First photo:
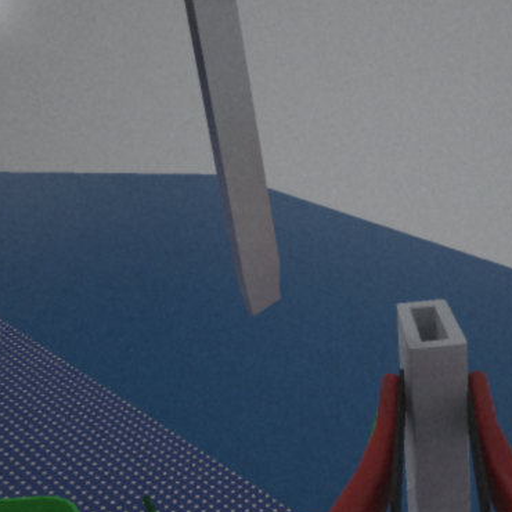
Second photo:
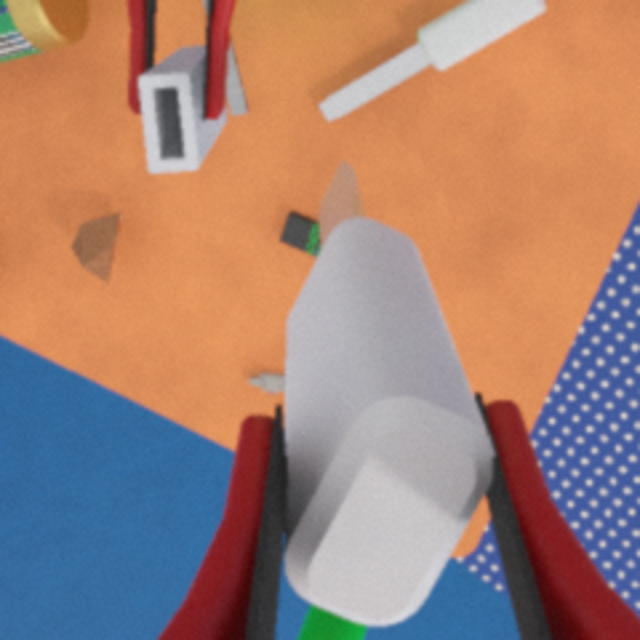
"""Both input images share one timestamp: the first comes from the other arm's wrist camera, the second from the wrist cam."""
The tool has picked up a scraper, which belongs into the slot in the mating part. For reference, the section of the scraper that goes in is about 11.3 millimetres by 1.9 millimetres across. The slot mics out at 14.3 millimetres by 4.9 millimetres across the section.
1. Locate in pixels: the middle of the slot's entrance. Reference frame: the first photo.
(428, 321)
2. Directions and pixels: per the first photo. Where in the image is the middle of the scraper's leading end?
(265, 307)
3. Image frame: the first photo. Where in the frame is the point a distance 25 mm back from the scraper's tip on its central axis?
(244, 186)
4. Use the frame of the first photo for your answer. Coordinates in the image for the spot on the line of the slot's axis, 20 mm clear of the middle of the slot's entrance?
(424, 217)
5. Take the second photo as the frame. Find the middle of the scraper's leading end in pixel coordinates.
(334, 180)
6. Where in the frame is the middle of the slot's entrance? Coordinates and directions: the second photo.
(168, 123)
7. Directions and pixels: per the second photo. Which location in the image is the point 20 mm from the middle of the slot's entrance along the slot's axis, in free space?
(150, 143)
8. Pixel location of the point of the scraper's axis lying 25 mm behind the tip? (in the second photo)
(340, 217)
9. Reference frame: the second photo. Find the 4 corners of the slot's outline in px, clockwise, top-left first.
(152, 88), (177, 86), (184, 158), (160, 160)
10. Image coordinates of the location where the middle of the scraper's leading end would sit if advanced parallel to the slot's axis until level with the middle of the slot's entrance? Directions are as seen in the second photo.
(334, 180)
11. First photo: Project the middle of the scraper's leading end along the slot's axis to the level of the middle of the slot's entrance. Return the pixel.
(265, 307)
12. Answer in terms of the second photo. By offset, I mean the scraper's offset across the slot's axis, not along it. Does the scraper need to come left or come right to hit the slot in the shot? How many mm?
Left, 32 mm
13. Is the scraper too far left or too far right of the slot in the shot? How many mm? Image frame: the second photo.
Right, 32 mm
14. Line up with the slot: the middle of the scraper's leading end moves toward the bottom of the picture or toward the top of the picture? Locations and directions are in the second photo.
Up
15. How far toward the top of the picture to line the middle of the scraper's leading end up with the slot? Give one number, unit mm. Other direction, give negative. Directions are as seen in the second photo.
+11
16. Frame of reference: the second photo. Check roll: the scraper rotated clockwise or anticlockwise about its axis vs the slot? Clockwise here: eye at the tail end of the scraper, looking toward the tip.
Clockwise
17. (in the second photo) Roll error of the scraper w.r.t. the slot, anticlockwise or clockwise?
Clockwise
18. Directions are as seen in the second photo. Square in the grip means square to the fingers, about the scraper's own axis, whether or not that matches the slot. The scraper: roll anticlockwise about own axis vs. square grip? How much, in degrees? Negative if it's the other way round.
-31
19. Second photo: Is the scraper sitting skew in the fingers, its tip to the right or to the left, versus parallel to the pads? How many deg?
3 deg left
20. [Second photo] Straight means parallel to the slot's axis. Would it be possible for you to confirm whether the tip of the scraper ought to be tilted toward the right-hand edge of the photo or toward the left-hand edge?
It ought to be tilted toward the right-hand edge.
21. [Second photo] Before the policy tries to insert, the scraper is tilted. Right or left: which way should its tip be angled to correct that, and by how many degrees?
Right, 3 degrees
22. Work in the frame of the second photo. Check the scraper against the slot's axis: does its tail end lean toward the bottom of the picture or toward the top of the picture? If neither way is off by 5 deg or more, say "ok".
ok
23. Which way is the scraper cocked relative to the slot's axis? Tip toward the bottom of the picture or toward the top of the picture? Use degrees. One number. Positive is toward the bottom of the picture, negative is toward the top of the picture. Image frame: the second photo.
-1
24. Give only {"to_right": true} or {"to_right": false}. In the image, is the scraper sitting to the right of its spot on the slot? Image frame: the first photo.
{"to_right": false}
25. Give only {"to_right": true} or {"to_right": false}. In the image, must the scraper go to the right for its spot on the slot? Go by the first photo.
{"to_right": true}
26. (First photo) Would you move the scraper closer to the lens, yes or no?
Yes
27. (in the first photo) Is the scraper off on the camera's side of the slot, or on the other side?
the other side
